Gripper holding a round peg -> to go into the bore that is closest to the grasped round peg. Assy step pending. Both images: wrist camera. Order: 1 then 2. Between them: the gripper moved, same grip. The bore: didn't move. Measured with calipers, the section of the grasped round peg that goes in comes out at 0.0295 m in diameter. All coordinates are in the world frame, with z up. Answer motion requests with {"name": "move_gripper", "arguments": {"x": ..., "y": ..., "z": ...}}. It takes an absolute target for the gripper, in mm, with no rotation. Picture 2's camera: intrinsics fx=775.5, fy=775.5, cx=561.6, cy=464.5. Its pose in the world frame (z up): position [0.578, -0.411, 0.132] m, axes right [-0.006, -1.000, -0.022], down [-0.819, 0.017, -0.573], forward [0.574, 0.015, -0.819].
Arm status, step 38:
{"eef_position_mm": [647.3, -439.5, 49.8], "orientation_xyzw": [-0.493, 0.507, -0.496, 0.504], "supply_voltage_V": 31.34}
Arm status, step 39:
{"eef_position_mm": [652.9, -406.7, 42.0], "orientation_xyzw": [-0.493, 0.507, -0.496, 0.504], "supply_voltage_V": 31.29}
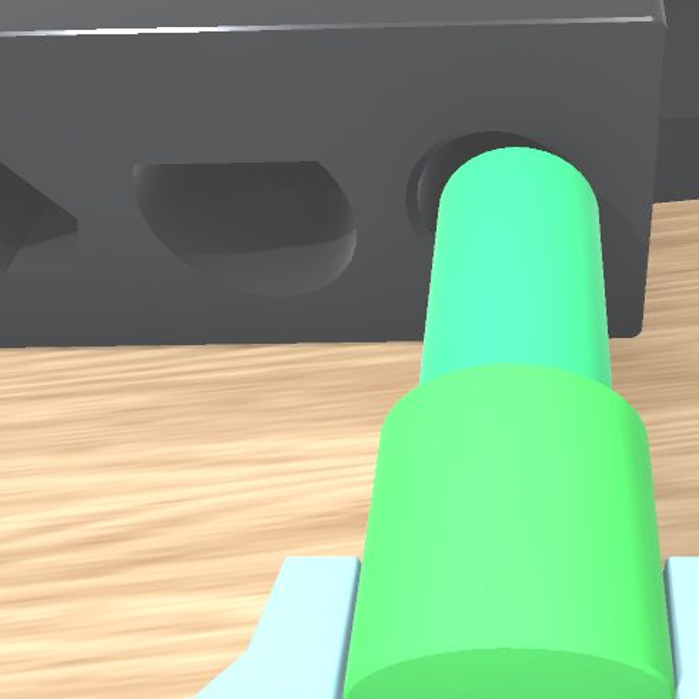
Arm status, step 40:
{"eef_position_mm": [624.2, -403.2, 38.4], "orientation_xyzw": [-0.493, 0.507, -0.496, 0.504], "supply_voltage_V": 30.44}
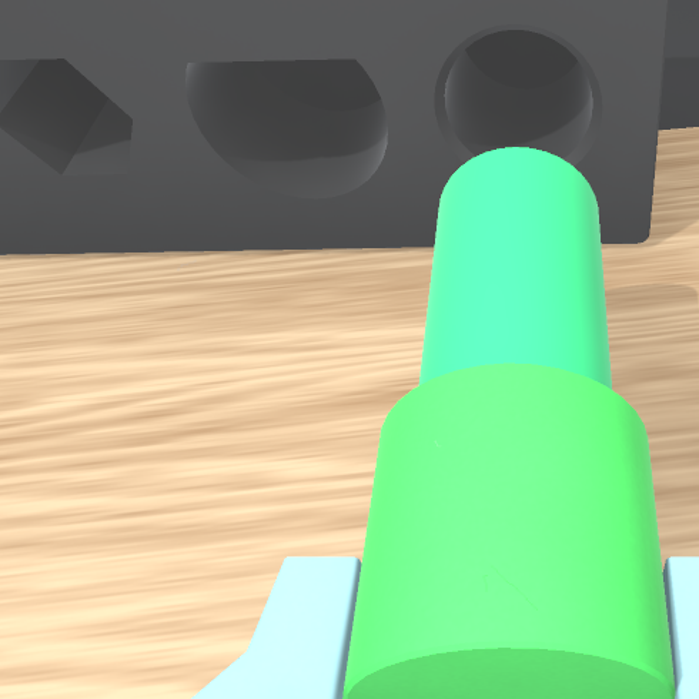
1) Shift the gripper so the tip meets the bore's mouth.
{"name": "move_gripper", "arguments": {"x": 659.6, "y": -402.2, "z": 38.8}}

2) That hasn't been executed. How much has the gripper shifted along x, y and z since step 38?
[-23.1, 36.3, -11.4]
